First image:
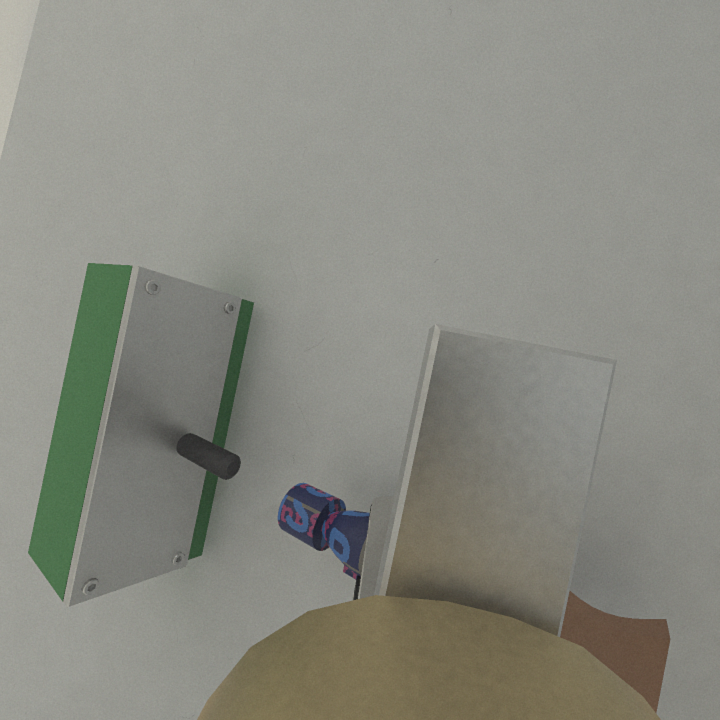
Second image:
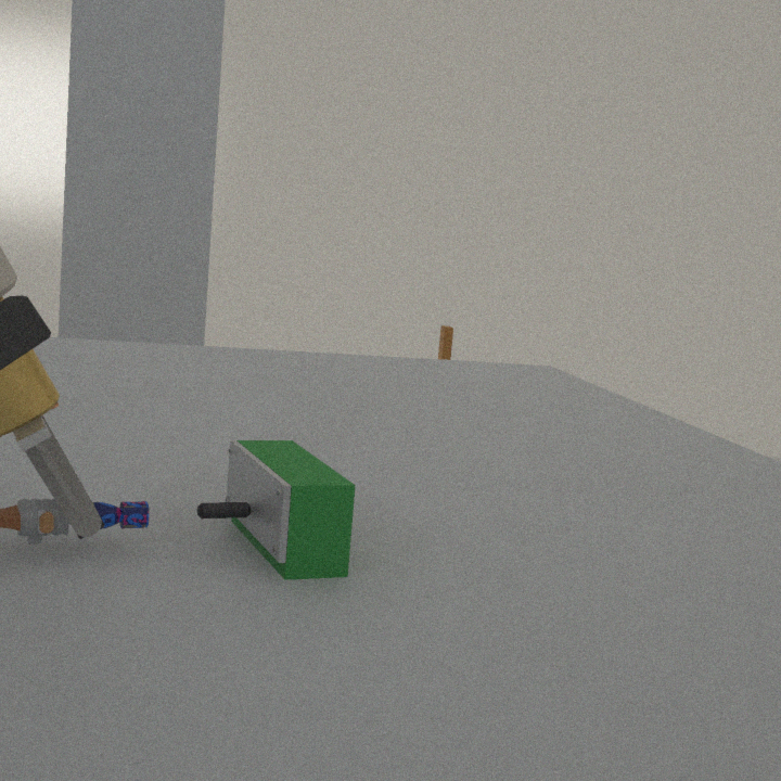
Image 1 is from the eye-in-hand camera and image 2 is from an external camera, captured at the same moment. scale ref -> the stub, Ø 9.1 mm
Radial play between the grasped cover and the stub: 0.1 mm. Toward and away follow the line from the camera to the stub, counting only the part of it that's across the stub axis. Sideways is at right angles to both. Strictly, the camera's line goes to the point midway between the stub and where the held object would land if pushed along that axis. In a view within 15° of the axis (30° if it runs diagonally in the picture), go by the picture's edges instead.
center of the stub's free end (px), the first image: [233, 468]
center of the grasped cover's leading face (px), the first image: [295, 506]
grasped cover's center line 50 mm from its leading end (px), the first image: [448, 585]
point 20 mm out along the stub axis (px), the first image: [272, 489]
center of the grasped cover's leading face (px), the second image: [146, 514]
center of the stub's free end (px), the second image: [198, 510]
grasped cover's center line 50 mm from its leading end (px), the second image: [54, 516]
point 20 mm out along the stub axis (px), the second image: [162, 511]
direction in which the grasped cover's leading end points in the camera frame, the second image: [0.92, 0.02, 0.40]
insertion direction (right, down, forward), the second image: [0.92, 0.02, 0.39]
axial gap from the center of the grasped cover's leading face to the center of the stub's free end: 28.4 mm
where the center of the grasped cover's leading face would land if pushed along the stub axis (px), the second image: [196, 513]
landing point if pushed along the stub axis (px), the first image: [237, 475]

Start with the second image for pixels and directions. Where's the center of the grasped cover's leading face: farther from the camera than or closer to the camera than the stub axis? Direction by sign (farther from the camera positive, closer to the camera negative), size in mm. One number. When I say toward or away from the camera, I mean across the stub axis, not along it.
3.1

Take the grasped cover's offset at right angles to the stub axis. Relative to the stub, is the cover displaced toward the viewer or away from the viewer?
Away from the viewer

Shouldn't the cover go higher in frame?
Yes

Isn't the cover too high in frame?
No

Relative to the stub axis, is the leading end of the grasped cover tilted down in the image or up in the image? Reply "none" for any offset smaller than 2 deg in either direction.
none

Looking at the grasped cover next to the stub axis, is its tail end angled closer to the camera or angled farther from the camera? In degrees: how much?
closer, 0.6 deg

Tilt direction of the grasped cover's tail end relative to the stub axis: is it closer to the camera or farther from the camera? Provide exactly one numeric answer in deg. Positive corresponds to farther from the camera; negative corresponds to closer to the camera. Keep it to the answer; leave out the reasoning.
-0.6
